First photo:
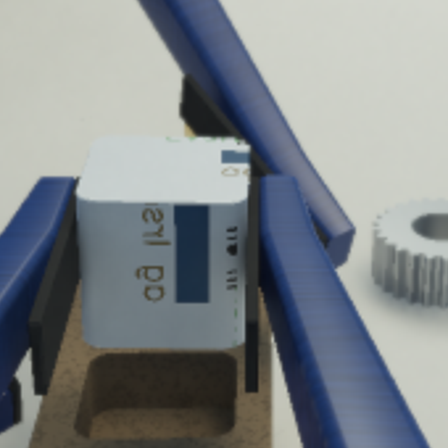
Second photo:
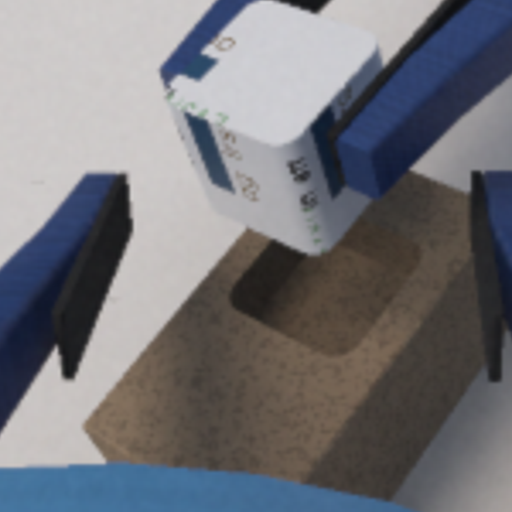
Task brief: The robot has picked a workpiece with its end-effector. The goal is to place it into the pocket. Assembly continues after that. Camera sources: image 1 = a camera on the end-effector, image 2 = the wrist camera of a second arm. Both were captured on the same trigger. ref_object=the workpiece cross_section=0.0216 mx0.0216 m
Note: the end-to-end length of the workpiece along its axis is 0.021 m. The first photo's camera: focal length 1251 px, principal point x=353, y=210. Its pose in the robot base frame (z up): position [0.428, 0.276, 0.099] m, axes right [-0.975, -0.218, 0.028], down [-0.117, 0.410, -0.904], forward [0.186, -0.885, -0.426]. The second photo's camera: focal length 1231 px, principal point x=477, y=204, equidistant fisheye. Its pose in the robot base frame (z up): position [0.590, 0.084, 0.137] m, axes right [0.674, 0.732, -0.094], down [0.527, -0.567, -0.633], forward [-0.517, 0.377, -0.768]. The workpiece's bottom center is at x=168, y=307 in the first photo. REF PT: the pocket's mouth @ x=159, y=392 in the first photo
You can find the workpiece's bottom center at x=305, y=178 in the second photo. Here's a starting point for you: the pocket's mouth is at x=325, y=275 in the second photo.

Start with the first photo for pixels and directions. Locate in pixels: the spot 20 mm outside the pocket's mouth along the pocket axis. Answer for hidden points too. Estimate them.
x=154, y=273
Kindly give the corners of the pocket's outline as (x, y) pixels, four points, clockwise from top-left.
x=91, y=352, x=238, y=351, x=235, y=437, x=70, y=439
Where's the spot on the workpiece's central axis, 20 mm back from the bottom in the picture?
x=166, y=176
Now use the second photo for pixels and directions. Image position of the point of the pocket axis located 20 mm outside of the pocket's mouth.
x=296, y=187
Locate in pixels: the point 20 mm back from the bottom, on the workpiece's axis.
x=272, y=74
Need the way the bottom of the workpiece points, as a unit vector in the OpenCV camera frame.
[0.11, 0.64, 0.76]
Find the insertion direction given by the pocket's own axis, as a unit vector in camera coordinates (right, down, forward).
[0.09, 0.63, 0.77]
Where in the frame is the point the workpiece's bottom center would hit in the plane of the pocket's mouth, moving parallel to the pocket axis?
x=328, y=251
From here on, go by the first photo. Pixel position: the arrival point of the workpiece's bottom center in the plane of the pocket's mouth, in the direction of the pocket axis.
x=172, y=407
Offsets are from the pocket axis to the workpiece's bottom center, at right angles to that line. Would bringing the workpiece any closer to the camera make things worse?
Yes
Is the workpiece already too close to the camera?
Yes
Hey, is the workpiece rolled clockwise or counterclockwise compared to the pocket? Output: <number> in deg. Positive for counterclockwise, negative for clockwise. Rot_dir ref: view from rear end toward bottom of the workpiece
0
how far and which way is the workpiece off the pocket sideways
1.8 mm right
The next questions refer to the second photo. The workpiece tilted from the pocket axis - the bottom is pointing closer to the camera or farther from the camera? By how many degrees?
closer, 1°
